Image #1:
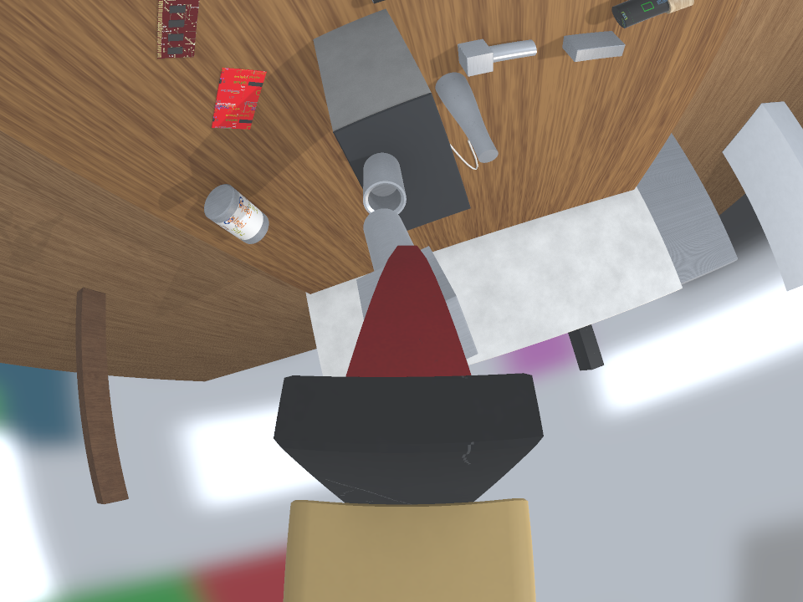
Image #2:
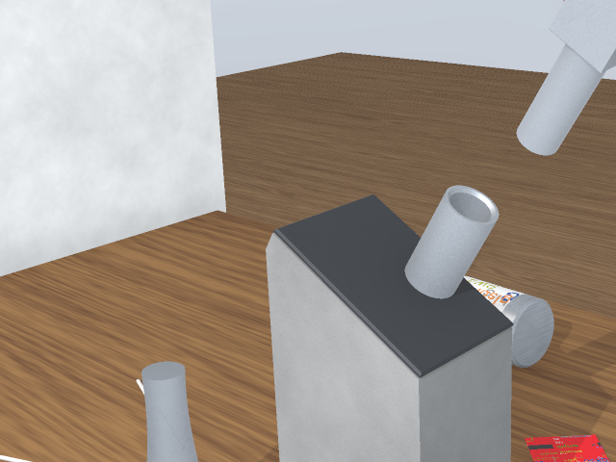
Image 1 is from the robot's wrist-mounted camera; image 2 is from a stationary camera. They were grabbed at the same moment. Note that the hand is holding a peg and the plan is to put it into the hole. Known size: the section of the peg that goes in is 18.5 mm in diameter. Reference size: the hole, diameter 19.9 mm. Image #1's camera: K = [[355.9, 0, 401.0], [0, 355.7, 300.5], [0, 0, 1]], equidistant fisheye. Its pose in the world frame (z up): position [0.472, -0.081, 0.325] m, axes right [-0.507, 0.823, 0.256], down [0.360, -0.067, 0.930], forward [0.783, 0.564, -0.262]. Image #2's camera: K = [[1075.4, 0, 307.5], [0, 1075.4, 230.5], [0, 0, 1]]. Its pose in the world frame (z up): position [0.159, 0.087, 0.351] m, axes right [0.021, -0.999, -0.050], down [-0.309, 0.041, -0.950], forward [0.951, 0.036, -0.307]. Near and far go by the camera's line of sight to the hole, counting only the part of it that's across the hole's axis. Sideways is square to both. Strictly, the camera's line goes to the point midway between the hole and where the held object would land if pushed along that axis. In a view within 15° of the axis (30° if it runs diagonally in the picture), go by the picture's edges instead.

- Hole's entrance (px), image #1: [384, 200]
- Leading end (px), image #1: [382, 226]
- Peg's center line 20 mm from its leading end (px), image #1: [390, 246]
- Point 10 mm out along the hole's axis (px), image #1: [385, 208]
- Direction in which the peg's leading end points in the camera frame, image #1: [-0.20, -0.60, 0.77]
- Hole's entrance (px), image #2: [472, 204]
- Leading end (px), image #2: [537, 139]
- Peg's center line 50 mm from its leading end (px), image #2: [592, 46]
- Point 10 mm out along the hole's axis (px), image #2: [481, 187]
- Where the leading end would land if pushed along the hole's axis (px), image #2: [489, 222]
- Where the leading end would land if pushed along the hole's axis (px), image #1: [379, 183]

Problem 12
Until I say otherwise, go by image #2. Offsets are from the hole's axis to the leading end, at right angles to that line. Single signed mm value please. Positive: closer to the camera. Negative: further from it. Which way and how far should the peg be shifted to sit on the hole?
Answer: -5.9

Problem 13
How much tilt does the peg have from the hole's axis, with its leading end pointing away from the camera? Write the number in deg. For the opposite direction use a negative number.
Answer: 10

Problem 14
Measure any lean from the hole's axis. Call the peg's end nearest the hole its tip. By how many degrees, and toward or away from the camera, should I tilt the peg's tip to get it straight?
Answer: 10 degrees, toward the camera.
